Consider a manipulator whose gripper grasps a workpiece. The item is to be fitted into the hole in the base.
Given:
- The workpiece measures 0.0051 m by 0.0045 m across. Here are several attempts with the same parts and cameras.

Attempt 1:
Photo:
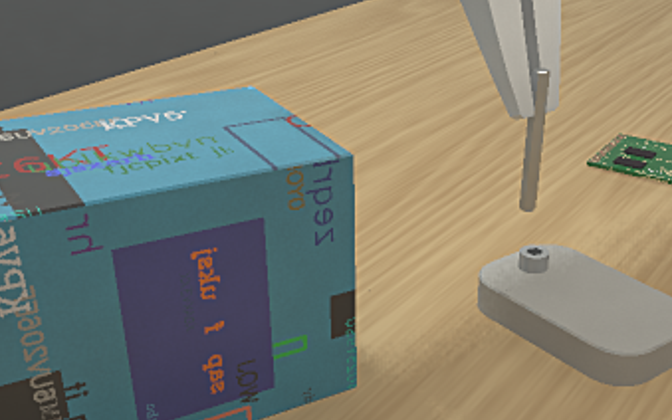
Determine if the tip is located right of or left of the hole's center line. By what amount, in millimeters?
Left, 3.3 mm
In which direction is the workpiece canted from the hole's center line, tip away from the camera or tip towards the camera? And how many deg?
Towards, 1 degree
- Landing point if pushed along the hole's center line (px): (523, 254)
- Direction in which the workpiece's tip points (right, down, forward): [-0.07, 0.88, 0.48]

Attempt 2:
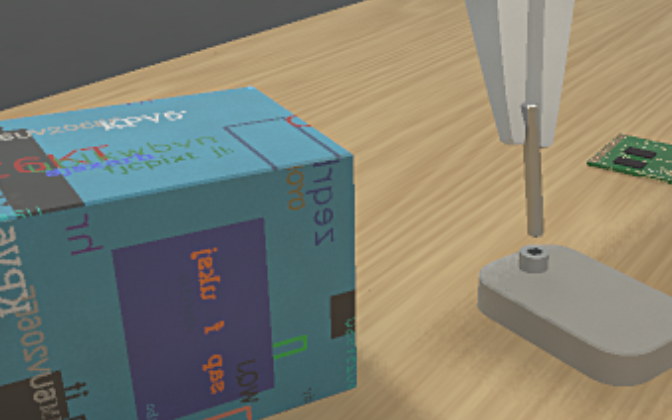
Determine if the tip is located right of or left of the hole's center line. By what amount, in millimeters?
0.0 mm
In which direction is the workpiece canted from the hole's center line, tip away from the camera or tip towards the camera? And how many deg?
Away, 3 degrees
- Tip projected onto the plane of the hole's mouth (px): (534, 251)
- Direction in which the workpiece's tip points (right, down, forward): [0.08, 0.85, 0.53]

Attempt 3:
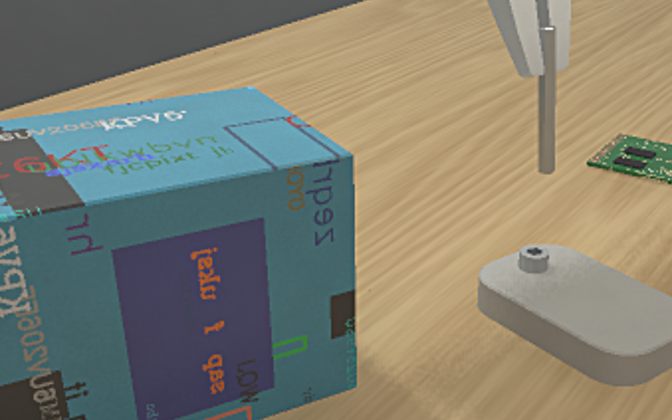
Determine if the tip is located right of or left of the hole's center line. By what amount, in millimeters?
Right, 1.4 mm
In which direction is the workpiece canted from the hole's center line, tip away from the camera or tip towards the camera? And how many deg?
Towards, 1 degree
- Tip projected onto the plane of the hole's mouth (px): (538, 253)
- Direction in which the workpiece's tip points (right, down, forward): [0.03, 0.88, 0.47]

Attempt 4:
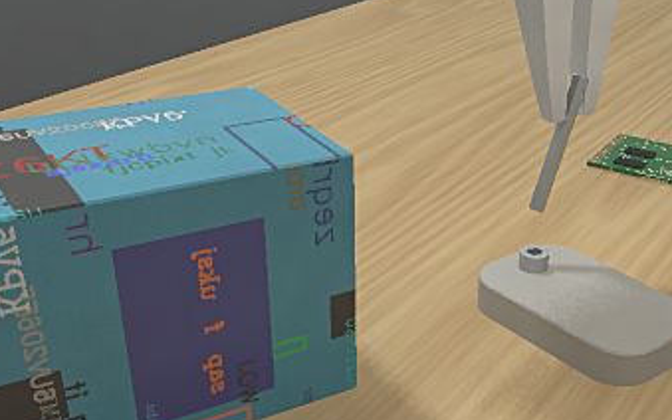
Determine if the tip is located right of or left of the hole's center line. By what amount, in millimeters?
Left, 0.7 mm
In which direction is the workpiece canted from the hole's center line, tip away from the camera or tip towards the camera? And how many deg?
Towards, 14 degrees
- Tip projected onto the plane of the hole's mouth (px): (532, 246)
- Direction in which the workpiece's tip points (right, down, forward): [-0.30, 0.91, 0.27]
